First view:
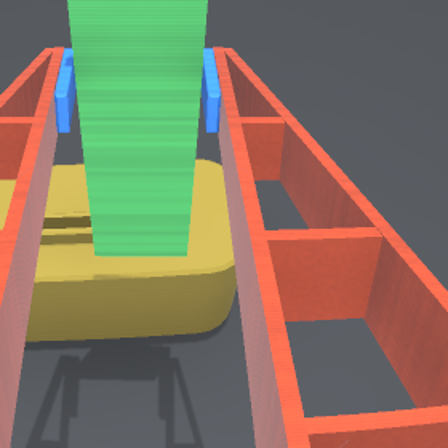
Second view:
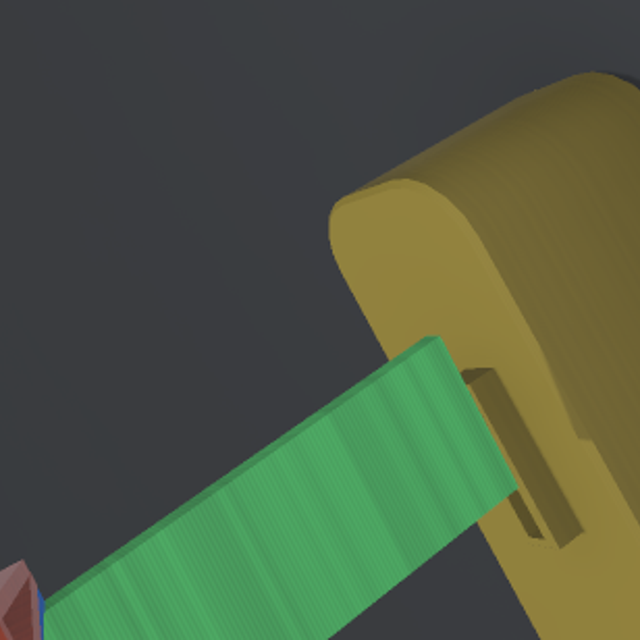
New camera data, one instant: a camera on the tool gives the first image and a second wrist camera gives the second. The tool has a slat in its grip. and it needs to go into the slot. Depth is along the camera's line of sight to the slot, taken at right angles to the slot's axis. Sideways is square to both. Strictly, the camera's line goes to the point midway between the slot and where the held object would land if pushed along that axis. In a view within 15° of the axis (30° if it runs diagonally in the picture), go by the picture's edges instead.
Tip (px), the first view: (141,251)
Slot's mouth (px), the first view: (85,221)
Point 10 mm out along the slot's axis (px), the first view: (83,201)
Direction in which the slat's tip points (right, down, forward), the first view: [0.00, 0.68, 0.73]
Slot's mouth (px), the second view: (497,466)
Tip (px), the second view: (473,410)
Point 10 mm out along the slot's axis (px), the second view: (449,501)
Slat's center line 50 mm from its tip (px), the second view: (181,627)
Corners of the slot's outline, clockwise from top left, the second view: (451,395), (466,395), (545,539), (528,537)
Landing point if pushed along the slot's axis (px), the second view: (515,380)
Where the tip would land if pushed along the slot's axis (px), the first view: (140,267)

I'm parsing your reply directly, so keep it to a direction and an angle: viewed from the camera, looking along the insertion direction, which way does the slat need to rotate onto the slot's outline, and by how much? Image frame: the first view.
counterclockwise 4°

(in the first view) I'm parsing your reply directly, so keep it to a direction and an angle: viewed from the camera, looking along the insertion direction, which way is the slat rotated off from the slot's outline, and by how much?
clockwise 4°

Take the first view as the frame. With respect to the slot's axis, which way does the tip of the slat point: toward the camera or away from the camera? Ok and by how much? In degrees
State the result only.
0 deg

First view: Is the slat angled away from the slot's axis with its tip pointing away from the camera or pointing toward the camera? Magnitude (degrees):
0 deg

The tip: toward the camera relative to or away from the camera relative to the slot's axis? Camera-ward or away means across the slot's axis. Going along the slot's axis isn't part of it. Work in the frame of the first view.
Toward

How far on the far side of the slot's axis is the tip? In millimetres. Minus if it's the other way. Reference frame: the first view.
-14.2

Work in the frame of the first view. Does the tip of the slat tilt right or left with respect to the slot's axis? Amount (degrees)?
Right, 1 deg

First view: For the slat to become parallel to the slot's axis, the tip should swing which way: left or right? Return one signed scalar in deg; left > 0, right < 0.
1

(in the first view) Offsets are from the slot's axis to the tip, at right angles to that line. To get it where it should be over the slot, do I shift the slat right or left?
left

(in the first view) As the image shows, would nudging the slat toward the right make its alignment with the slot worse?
Yes
